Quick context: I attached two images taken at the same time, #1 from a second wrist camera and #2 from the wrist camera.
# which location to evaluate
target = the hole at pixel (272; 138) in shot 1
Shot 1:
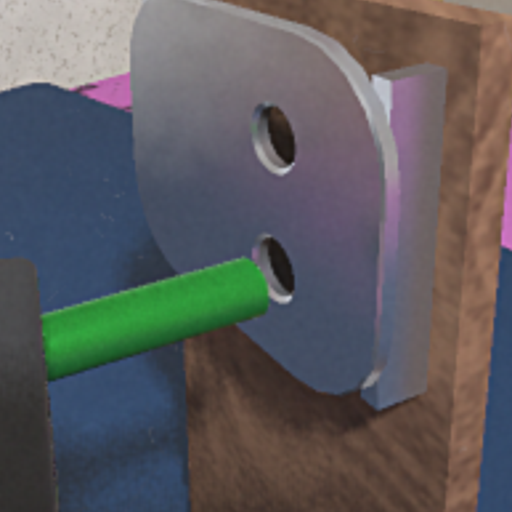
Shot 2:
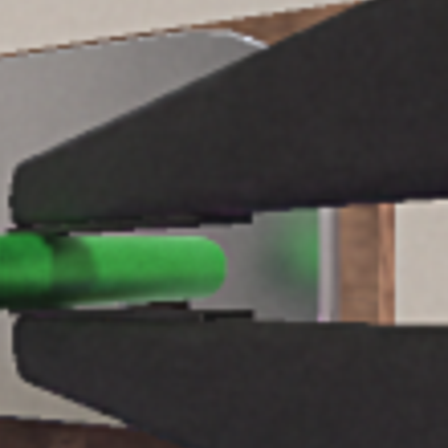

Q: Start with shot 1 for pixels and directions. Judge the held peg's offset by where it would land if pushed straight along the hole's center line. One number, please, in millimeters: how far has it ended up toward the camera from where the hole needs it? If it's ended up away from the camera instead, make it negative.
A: +2.4 mm
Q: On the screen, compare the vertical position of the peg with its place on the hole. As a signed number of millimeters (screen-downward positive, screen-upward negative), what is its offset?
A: +17.5 mm
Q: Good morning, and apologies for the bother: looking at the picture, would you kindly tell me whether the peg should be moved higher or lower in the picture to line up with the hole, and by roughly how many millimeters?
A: Higher, by 17.5 mm
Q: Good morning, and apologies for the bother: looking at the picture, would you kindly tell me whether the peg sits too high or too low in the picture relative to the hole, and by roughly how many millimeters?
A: Too low, by 17.5 mm
